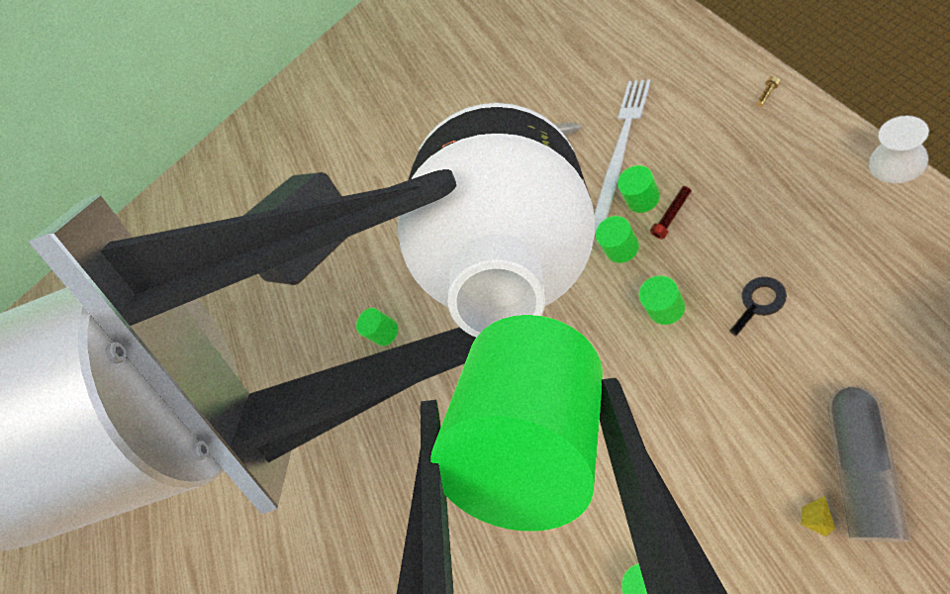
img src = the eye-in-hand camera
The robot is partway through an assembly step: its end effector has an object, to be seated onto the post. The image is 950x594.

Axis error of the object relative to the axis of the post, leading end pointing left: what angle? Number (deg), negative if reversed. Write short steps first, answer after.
Leading end at (534,369)
20 mm back along its center line: (517,447)
If it were straight, that would be at (541,449)
The difference has a component of 24.4 px left
At about 6.16 px/mm, that's 24.4 / 6.16 = 4.0 mm
Its back end leans asin(4.0 / 20) = 12° that way, so its leading end points right
=> -12

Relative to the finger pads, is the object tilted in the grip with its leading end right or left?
right

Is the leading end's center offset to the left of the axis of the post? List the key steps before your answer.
Leading end at (534,369), post at (496,303)
Gap along the axis ≈ 20.6 mm
Pushed straight on, it lands at (529,308)
Its miss has a component of 32.3 px right
Scale that way ≈ 4.59 px/mm
Offset = 32.3 / 4.59 = 7.0 mm
=> no

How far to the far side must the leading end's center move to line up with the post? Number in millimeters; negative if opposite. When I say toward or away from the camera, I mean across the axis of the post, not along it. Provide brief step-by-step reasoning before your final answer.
Leading end at (534,369), post at (496,303)
Gap along the axis ≈ 20.6 mm
Pushed straight on, it lands at (529,308)
Its miss has a component of 7.1 px to the far side
Scale that way ≈ 3.8 px/mm
Offset = 7.1 / 3.8 = 1.9 mm
=> -1.9
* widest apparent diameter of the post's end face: 93 px
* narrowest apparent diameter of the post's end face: 77 px
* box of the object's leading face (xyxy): [469, 314, 602, 419]
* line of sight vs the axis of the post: 34 degrees
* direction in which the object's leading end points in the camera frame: [0.22, -0.53, 0.82]
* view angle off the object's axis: 40 degrees
